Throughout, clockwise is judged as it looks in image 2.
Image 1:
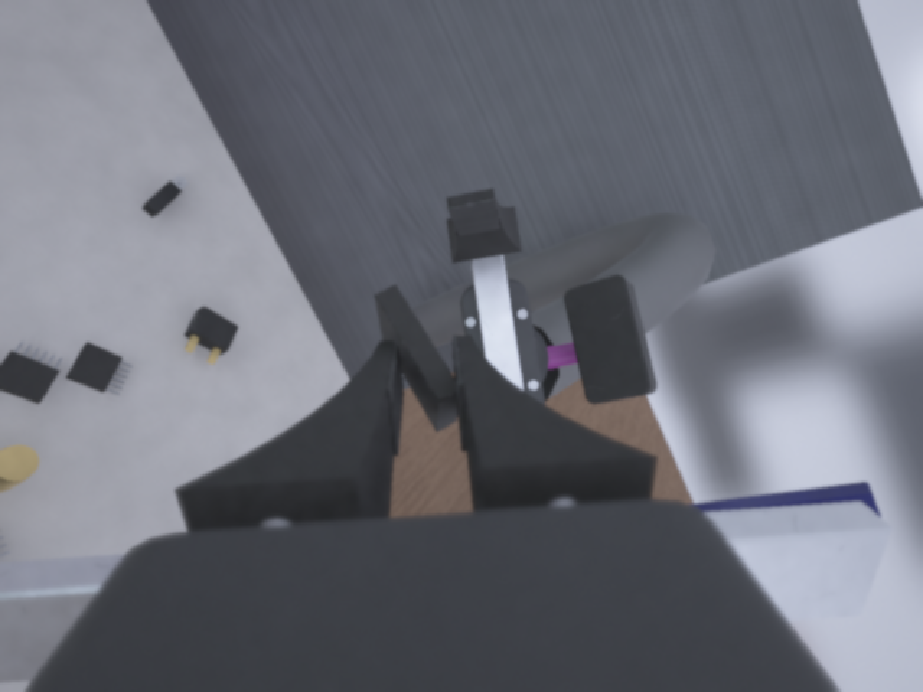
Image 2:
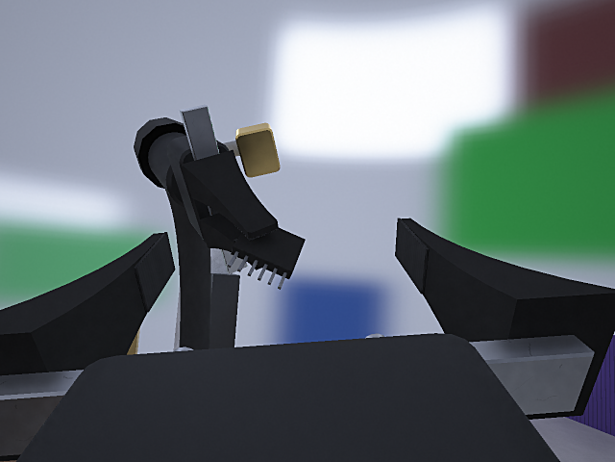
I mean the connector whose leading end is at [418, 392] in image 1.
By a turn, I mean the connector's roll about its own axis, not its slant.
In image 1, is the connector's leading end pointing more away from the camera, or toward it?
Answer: away
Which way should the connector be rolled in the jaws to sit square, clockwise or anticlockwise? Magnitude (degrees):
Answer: 27 deg anticlockwise
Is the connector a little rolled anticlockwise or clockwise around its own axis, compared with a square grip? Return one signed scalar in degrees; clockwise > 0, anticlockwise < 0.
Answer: 27
